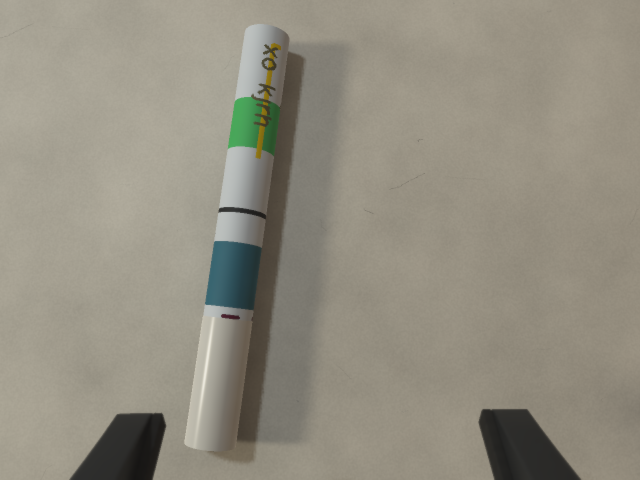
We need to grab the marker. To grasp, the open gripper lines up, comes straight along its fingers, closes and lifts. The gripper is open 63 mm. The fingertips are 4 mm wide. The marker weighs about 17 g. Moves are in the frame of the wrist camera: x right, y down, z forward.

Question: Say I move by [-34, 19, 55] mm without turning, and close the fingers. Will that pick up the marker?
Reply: No
